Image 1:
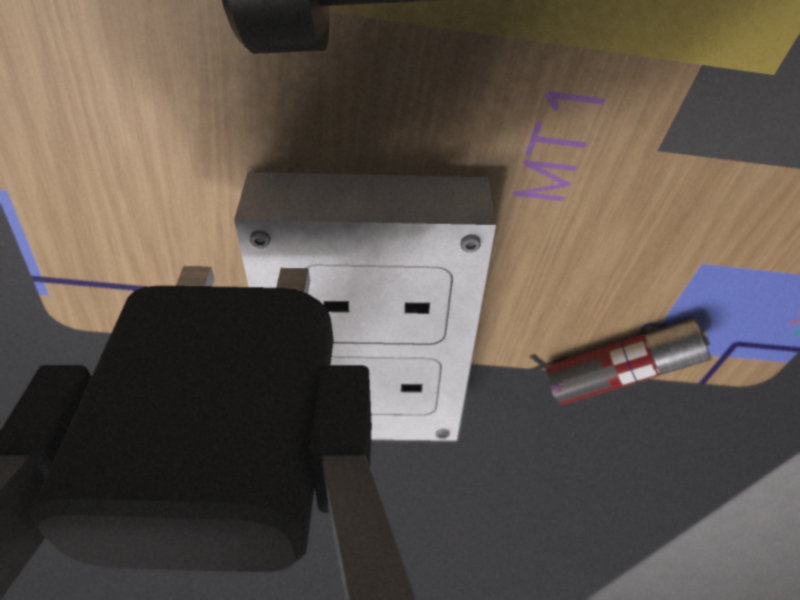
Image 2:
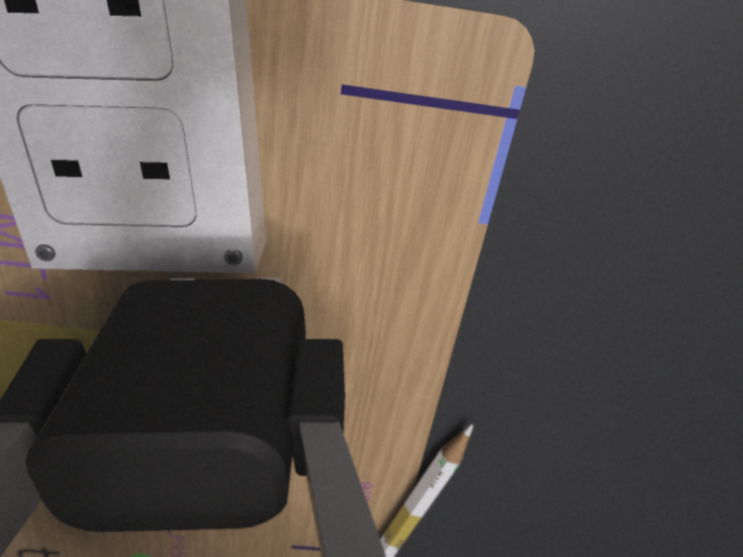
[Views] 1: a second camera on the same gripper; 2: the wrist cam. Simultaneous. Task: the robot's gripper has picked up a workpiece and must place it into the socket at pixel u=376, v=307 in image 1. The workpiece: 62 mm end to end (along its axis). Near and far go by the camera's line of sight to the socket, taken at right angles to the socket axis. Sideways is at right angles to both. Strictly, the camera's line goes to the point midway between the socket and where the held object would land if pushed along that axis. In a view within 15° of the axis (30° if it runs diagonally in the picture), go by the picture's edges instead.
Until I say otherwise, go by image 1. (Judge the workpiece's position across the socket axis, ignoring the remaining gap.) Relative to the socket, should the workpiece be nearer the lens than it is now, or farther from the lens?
Farther
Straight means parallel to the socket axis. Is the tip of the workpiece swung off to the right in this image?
Yes.
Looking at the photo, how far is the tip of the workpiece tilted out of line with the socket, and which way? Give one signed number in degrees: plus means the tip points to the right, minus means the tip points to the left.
1.5°
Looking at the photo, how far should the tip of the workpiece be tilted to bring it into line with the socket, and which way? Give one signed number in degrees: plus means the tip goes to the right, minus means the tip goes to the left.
-1.5°
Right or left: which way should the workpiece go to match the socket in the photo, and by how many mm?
Right, 32.6 mm
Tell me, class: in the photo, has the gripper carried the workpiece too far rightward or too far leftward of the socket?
It has carried it too far leftward.
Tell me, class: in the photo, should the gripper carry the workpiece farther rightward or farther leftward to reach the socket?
It should carry it farther rightward.
